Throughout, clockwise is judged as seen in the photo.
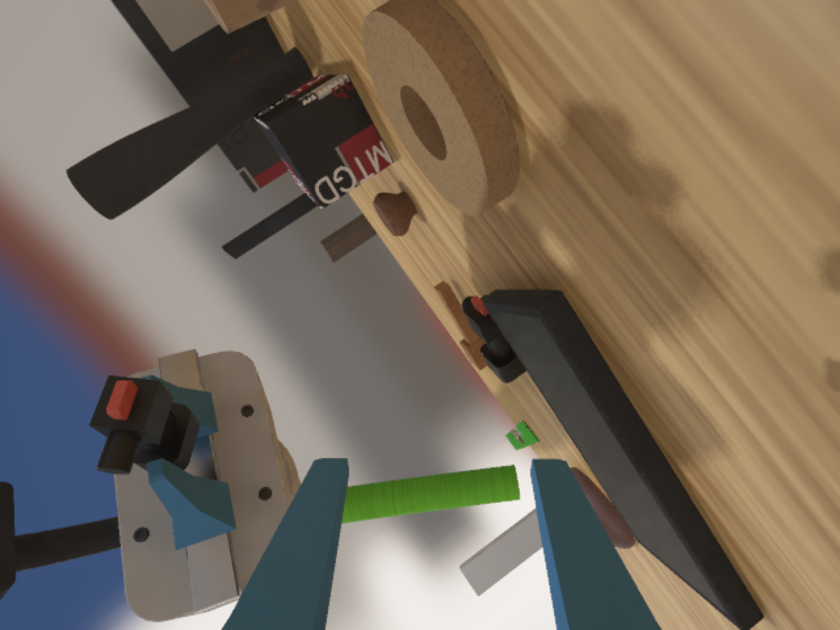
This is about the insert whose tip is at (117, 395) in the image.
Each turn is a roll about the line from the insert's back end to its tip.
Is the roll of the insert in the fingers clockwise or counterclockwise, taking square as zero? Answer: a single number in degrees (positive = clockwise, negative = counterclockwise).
23
